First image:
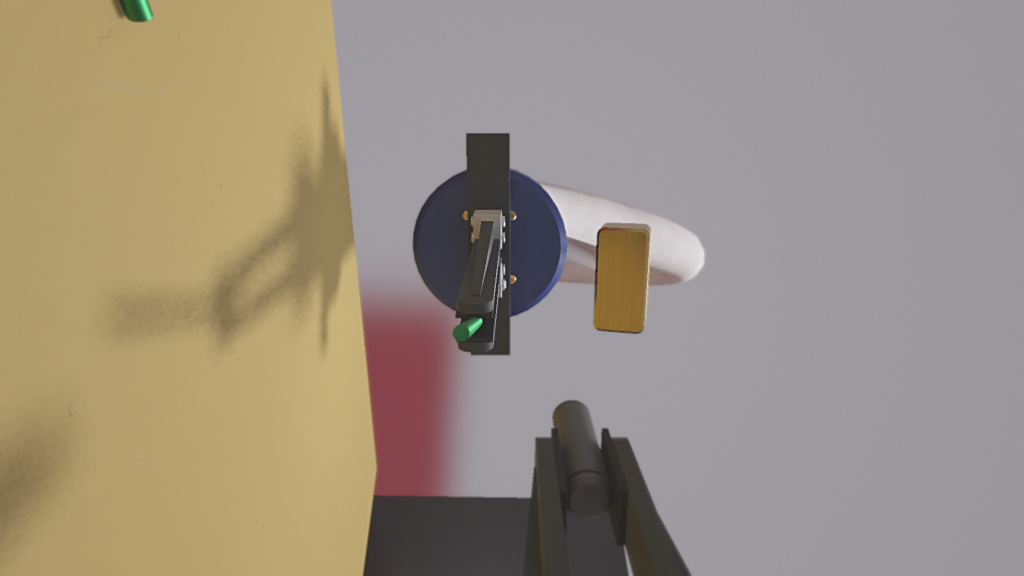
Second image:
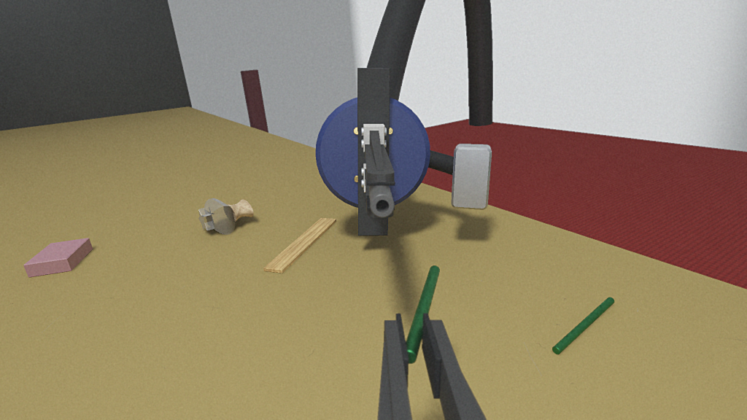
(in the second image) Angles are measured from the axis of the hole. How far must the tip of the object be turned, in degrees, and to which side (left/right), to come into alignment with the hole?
15 degrees, left
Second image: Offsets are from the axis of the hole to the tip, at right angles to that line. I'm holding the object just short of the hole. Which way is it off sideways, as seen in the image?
Right.
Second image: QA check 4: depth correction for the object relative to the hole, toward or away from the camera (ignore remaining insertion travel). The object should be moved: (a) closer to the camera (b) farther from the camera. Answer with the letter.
a
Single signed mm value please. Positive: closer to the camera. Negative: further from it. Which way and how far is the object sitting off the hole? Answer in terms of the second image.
-31.3
